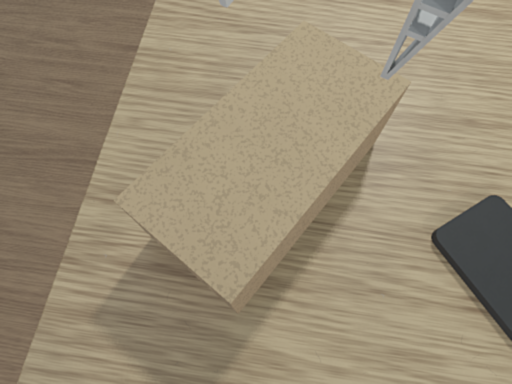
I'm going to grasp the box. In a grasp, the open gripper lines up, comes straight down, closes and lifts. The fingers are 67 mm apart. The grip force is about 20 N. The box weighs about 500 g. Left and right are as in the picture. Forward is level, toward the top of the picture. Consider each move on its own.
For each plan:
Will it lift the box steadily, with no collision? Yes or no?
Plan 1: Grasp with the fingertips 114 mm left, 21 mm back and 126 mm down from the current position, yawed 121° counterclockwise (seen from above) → No
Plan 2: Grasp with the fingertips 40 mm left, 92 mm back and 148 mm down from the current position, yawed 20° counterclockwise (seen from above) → No
